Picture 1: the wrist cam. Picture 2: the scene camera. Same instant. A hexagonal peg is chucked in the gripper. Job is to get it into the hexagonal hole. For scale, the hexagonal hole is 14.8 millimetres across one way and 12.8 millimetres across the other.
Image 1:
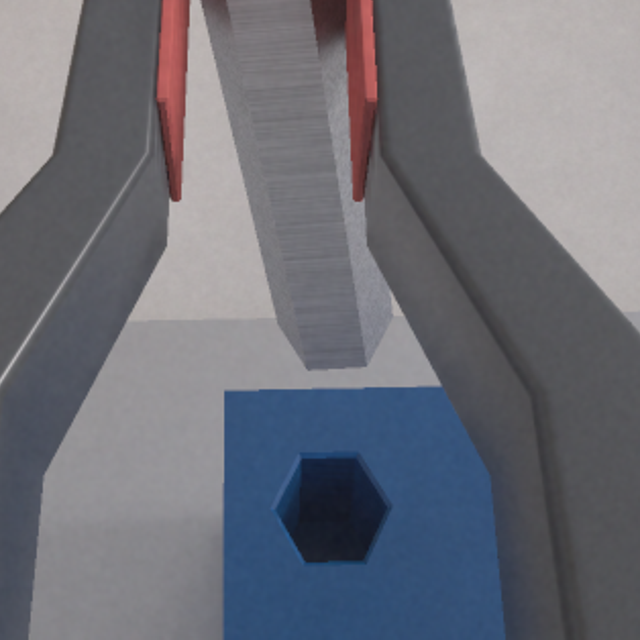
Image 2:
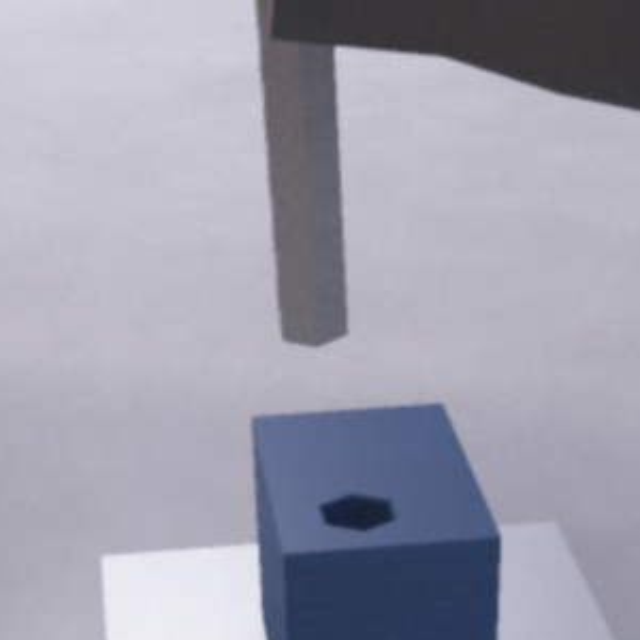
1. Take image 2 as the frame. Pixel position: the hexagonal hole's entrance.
(358, 512)
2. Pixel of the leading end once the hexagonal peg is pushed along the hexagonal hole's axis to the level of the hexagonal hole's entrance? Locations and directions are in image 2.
(318, 515)
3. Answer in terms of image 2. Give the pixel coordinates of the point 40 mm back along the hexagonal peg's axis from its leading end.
(299, 104)
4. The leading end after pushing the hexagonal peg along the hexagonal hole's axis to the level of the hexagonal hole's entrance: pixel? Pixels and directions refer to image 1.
(326, 448)
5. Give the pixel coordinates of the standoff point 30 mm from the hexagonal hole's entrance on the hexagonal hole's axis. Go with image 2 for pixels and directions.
(356, 358)
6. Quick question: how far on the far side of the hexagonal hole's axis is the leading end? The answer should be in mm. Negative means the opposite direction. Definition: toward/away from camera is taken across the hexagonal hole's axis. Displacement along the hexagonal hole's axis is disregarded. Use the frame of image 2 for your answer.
-1.1
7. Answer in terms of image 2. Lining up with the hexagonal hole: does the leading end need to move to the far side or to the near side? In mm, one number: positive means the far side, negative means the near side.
1.1
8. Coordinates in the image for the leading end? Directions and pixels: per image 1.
(335, 324)
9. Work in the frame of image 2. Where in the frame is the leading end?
(313, 331)
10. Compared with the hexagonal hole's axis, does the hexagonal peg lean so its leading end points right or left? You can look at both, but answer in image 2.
Right
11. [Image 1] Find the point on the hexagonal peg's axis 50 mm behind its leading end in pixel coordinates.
(284, 40)
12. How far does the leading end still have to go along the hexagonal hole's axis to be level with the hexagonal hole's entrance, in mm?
35.4 mm
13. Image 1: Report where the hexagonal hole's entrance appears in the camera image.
(331, 506)
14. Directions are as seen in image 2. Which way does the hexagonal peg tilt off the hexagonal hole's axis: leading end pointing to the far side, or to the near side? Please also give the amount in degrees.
Far side, 7 deg
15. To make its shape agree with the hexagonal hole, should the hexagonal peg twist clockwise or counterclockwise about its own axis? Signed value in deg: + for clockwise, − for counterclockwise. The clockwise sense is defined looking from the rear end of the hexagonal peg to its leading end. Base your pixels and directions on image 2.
-1
